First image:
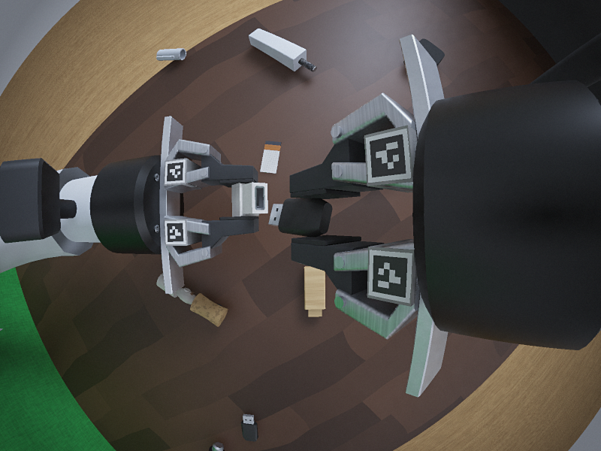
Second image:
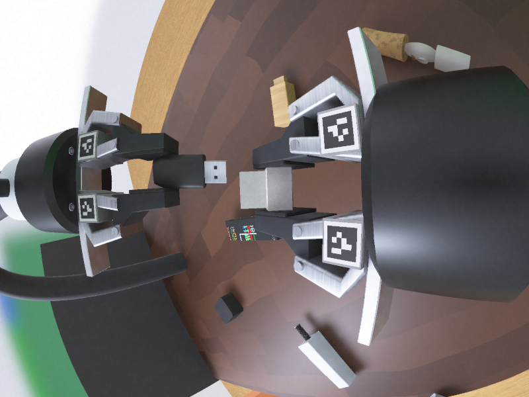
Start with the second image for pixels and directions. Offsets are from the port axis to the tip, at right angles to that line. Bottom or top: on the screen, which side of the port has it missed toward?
top
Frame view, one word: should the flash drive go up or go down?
down
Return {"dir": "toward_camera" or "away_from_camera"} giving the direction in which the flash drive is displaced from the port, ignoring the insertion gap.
{"dir": "away_from_camera"}
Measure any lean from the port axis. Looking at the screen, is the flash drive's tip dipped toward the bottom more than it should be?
Yes
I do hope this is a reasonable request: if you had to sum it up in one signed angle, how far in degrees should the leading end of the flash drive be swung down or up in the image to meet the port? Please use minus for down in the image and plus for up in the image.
+3.2°
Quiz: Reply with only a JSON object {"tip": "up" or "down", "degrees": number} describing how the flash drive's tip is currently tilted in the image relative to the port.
{"tip": "down", "degrees": 3.2}
